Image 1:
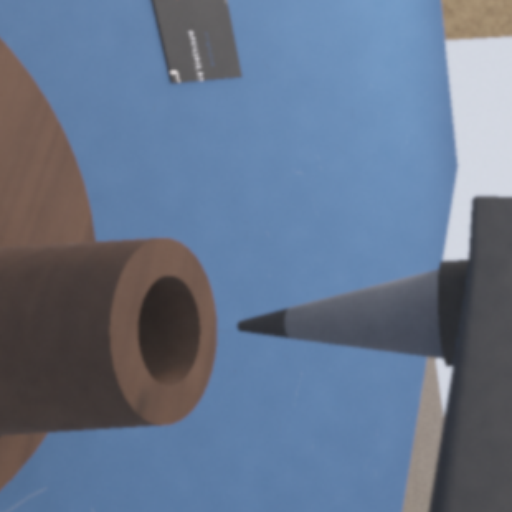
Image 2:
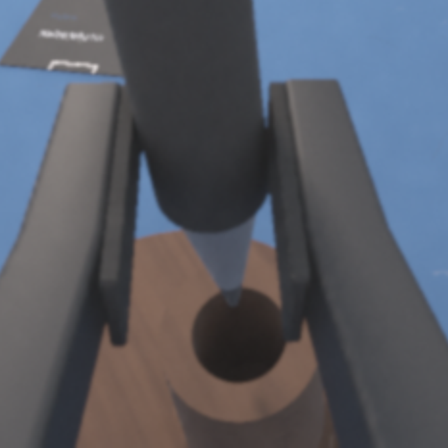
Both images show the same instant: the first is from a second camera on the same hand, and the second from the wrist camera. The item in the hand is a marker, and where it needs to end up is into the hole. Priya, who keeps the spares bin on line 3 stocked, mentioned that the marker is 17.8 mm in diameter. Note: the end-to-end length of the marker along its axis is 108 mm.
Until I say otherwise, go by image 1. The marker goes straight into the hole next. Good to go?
Yes. It's lined up and straight, so guide it straight in.
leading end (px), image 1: x=239, y=326
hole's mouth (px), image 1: x=171, y=330
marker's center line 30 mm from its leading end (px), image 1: x=418, y=315
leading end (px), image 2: x=233, y=301
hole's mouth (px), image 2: x=239, y=332
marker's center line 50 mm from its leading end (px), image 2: x=199, y=111
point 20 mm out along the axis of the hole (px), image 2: x=228, y=275
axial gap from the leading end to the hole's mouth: 11 mm
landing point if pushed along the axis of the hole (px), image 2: x=239, y=333
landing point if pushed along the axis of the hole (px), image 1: x=171, y=330
